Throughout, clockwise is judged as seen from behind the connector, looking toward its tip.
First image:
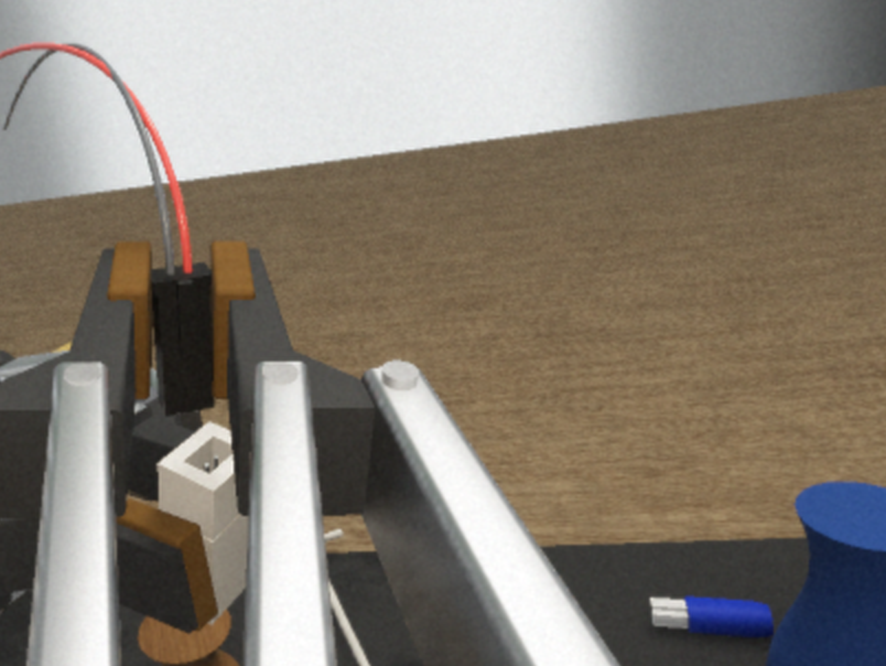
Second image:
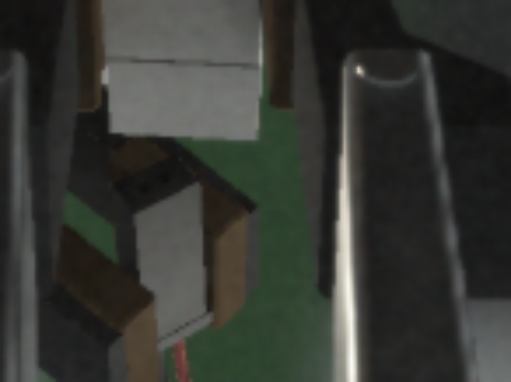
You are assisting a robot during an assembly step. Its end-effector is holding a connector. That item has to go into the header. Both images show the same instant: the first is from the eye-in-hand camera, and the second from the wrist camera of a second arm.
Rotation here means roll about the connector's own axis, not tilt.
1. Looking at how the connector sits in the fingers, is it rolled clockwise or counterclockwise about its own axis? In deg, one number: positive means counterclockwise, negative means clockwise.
+15

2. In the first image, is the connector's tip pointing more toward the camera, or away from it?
away
